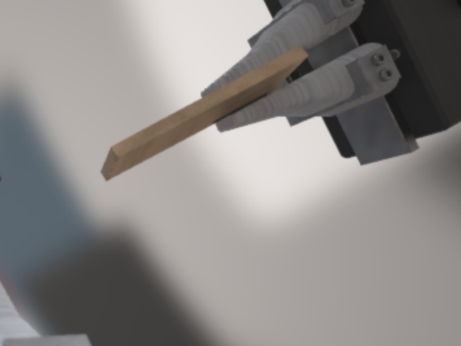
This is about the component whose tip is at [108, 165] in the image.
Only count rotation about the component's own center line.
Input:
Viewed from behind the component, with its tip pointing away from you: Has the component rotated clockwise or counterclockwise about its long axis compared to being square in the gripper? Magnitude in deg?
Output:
Clockwise, 15 degrees
